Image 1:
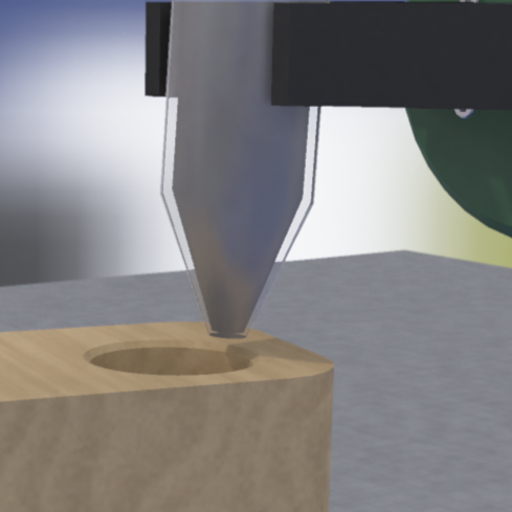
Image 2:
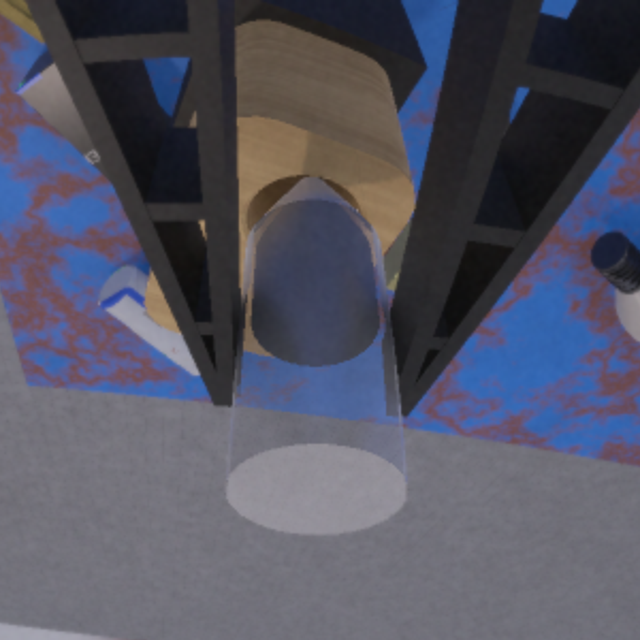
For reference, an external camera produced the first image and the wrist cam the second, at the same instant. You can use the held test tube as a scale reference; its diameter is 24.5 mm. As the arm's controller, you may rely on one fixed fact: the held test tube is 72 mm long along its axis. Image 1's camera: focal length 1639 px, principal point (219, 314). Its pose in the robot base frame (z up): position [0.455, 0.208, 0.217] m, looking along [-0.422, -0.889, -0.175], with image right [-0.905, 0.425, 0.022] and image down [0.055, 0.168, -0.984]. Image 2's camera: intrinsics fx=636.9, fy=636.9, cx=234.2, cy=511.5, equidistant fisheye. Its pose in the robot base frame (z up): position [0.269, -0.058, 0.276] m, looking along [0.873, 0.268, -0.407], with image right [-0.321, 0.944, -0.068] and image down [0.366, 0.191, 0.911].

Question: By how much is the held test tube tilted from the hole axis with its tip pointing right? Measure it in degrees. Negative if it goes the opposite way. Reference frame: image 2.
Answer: 0
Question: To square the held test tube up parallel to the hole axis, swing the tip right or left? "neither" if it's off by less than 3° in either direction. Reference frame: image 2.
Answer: neither
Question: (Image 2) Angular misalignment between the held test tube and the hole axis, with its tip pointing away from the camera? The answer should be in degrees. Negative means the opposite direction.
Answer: 3
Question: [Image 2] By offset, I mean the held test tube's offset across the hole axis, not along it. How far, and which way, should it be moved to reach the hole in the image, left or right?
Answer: 1.6 mm left
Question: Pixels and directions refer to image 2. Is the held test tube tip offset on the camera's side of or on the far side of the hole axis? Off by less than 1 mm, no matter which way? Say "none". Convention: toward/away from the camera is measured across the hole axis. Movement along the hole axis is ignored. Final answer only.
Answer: camera's side
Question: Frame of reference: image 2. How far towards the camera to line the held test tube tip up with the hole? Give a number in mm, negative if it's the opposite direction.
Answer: -11.4
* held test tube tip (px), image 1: (227, 335)
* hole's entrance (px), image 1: (171, 356)
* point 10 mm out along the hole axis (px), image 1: (172, 293)
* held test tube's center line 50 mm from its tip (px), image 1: (249, 19)
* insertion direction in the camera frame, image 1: [-0.02, 0.98, 0.18]
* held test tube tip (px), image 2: (311, 188)
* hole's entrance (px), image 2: (304, 223)
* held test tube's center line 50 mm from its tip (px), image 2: (316, 370)
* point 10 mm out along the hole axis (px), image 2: (304, 253)
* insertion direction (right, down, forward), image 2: [0.07, -0.91, 0.41]
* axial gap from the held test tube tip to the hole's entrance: 2.1 mm
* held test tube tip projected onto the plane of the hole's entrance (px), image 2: (311, 183)
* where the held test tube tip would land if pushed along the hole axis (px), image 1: (227, 348)
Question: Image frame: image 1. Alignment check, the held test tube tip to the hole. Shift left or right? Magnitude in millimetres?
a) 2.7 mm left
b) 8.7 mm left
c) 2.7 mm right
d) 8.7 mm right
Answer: b
